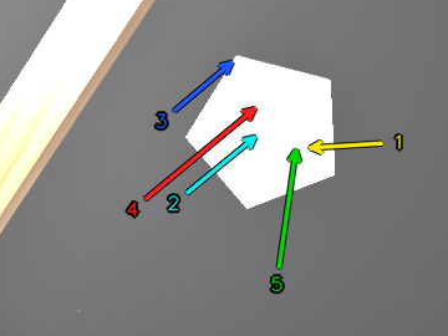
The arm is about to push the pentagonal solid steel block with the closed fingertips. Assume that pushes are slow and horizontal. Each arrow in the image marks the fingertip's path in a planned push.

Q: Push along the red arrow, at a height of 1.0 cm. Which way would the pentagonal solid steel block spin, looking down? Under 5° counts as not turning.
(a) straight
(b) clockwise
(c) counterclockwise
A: b

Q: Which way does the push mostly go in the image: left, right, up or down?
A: right

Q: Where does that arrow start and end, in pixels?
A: From [146, 198] to [254, 109]
